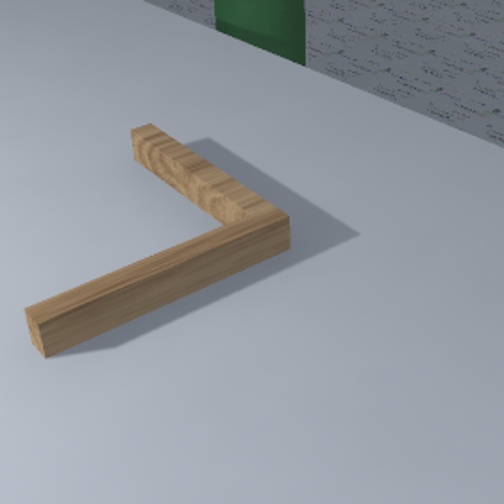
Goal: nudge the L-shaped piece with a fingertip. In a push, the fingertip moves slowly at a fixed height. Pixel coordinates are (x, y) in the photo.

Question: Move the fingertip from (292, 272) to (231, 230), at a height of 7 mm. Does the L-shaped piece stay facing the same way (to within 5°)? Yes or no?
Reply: No
